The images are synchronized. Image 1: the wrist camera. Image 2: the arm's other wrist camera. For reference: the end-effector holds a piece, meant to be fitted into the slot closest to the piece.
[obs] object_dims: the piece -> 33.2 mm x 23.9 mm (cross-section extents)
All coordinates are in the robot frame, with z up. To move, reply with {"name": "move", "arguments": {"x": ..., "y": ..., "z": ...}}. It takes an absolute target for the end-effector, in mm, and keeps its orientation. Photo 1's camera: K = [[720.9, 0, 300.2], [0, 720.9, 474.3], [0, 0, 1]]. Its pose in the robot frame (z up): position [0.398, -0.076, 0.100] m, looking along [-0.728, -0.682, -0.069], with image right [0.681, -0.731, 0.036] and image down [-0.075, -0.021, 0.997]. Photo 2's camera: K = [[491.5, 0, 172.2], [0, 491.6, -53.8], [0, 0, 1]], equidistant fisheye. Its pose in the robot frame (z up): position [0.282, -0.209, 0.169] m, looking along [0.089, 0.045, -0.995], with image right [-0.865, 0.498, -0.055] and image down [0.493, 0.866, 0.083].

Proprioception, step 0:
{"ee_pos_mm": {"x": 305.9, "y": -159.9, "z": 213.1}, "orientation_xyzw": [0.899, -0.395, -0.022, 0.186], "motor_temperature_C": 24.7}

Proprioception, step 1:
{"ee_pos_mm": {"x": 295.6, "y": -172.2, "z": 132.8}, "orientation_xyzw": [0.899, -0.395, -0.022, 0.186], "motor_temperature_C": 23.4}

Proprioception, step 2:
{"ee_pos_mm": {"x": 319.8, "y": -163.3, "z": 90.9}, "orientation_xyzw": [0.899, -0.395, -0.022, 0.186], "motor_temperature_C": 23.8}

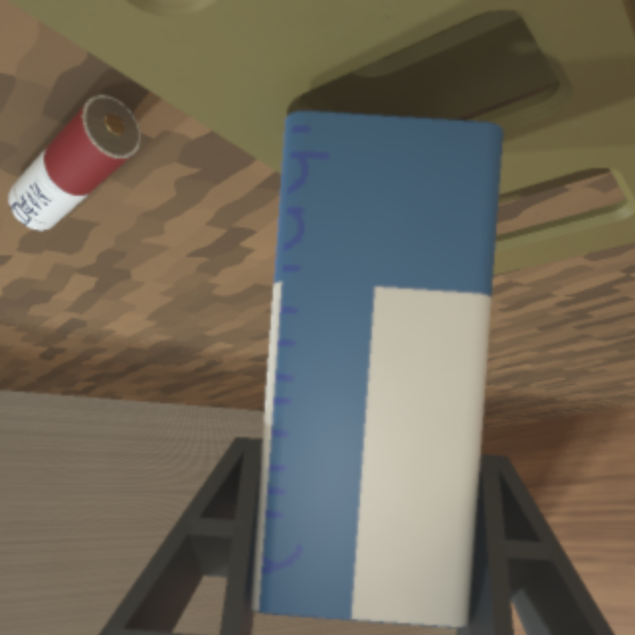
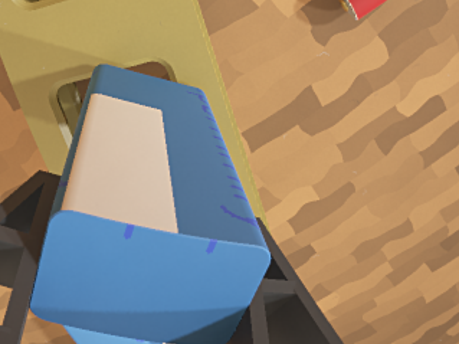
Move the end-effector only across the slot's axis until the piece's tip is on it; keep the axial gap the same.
{"name": "move", "arguments": {"x": 327.4, "y": -164.5, "z": 90.9}}
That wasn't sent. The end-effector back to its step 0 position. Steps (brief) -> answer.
Now at {"x": 319.8, "y": -163.3, "z": 90.9}
Move by {"x": -13.9, "y": 3.4, "z": 122.2}
x: 319.8 - 13.9 = 305.9
y: -163.3 + 3.4 = -159.9
z: 90.9 + 122.2 = 213.1
=> {"name": "move", "arguments": {"x": 305.9, "y": -159.9, "z": 213.1}}
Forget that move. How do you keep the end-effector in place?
{"name": "move", "arguments": {"x": 319.8, "y": -163.3, "z": 90.9}}
